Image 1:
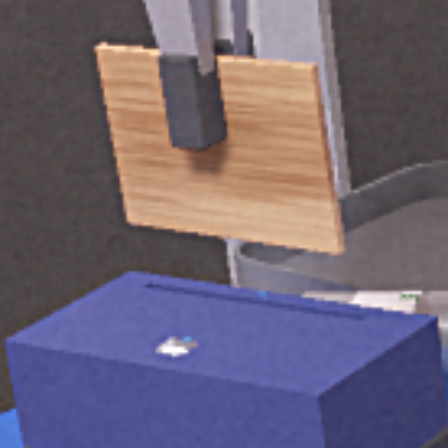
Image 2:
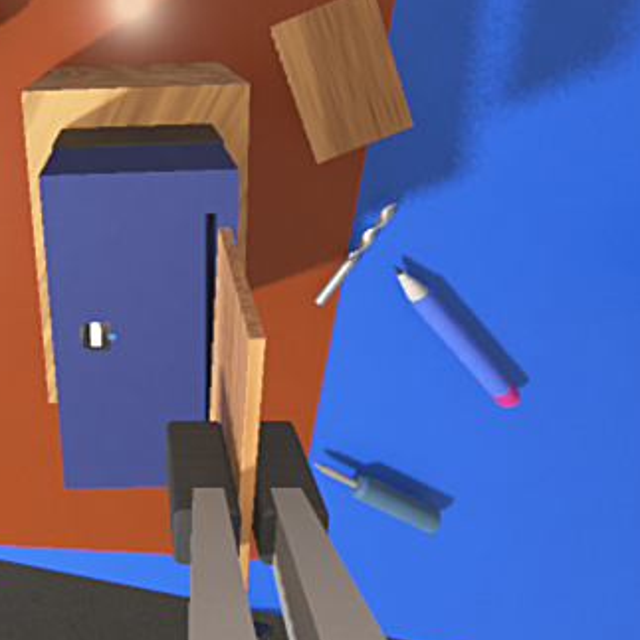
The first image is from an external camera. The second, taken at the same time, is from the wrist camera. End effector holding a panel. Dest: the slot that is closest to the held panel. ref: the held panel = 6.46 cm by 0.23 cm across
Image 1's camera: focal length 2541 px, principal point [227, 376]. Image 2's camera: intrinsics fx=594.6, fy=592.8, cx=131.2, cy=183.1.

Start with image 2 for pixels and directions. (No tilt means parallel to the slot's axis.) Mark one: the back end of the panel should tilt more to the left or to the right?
right

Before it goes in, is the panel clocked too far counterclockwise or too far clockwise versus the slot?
clockwise

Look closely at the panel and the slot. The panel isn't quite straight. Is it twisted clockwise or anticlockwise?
clockwise

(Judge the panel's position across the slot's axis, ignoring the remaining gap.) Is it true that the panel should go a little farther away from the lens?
Yes
